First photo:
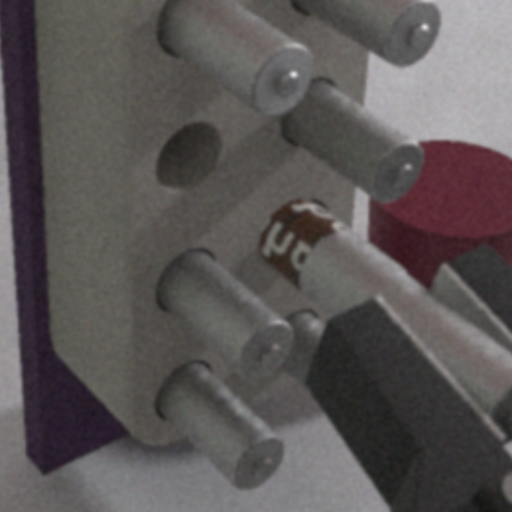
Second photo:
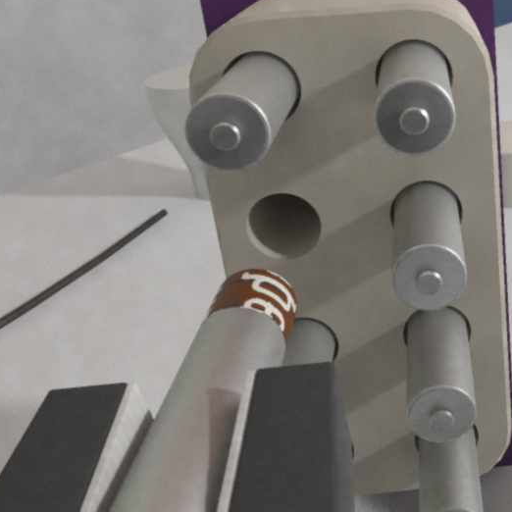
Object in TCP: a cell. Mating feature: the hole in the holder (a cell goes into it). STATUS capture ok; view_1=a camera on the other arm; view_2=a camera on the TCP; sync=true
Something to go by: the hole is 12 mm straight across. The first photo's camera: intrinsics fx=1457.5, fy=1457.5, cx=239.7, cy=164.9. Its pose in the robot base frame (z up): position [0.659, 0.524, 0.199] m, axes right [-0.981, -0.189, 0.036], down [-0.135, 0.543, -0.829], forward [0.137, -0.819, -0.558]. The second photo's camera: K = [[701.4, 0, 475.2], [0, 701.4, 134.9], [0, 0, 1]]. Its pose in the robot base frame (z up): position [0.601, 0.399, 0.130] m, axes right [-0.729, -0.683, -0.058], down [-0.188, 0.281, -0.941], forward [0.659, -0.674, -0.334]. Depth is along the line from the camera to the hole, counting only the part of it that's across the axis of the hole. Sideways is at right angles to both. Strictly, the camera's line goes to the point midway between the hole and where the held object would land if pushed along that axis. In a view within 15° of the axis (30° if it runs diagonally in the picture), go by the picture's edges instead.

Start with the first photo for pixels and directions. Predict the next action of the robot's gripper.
It's lined up and straight, so push it straight in.
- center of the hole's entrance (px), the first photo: (189, 157)
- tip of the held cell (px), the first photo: (286, 230)
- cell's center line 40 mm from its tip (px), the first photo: (492, 394)
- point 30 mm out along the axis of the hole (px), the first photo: (317, 259)
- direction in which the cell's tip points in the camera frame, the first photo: [-0.60, -0.46, 0.65]
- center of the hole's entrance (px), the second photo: (284, 226)
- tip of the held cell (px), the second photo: (257, 302)
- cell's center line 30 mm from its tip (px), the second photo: (188, 480)
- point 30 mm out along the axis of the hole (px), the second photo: (241, 336)
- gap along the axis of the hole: 22.7 mm
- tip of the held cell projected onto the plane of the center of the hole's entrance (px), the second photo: (286, 225)
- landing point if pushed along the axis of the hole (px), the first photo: (191, 155)
